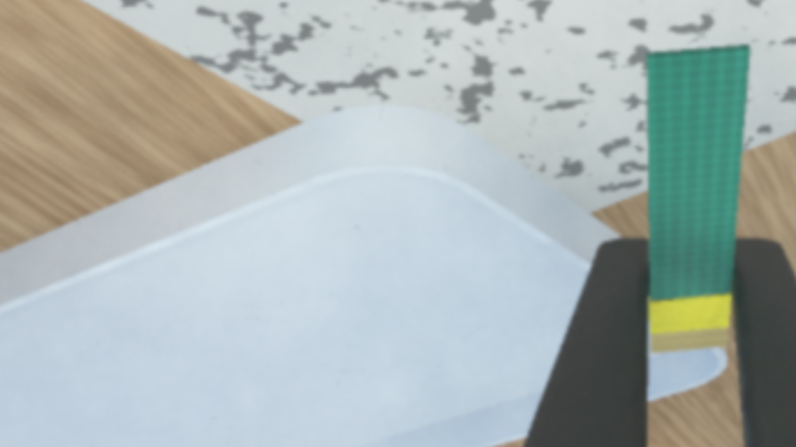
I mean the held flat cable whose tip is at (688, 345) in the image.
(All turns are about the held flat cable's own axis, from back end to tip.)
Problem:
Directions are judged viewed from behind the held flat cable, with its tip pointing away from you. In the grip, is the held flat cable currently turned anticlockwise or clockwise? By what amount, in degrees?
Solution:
6° anticlockwise
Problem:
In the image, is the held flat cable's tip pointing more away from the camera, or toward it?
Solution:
Away
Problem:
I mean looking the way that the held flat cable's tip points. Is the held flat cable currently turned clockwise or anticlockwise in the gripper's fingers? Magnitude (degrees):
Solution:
6° anticlockwise
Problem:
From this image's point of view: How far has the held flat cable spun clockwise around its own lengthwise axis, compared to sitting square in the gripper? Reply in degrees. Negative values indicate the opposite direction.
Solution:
-6
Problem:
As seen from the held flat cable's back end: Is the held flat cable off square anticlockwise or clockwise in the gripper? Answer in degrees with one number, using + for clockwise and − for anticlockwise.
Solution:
-6
